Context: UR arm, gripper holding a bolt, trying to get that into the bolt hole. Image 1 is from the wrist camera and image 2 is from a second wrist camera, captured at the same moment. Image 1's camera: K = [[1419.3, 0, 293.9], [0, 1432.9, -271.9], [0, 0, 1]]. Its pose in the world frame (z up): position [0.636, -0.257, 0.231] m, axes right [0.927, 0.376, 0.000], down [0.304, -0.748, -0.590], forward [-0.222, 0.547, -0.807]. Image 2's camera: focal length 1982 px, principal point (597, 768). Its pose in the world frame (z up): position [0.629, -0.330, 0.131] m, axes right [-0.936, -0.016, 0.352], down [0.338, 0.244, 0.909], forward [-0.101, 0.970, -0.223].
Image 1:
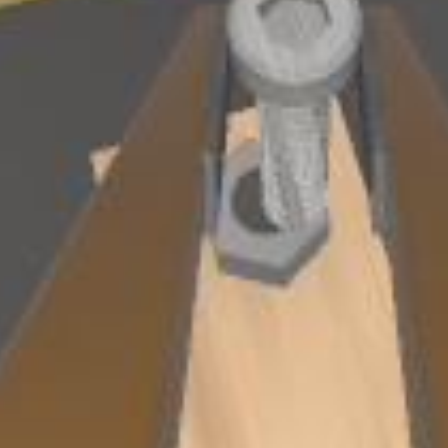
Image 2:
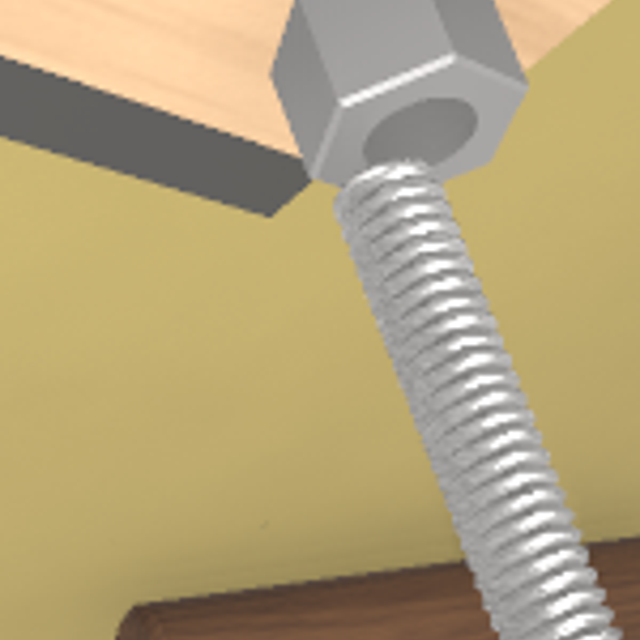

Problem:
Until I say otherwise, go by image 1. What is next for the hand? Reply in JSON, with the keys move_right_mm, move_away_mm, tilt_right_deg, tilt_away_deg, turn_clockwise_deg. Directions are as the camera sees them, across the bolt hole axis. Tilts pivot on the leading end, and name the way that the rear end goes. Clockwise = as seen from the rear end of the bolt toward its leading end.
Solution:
{"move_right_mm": -3.6, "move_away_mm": 0.8, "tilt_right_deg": 0, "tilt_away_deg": 0, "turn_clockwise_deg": 0}
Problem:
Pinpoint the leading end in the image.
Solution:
(294, 198)
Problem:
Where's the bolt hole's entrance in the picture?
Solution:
(264, 199)
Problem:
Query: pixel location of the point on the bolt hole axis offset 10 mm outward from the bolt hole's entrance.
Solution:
(263, 172)
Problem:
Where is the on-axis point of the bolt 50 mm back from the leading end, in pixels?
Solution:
(294, 22)
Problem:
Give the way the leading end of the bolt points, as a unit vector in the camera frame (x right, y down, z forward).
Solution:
[0.00, 0.59, 0.81]
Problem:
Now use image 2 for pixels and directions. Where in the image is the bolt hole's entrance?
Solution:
(420, 136)
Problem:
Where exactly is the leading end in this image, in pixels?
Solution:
(384, 190)
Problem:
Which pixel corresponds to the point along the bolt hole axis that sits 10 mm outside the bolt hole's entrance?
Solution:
(468, 258)
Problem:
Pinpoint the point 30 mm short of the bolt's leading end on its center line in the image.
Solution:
(532, 570)
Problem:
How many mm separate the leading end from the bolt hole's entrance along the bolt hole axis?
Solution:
2.7 mm
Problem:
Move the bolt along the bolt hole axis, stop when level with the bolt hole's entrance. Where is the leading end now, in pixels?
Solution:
(372, 158)
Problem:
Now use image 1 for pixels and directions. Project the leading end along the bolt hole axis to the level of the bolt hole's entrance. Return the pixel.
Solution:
(294, 205)
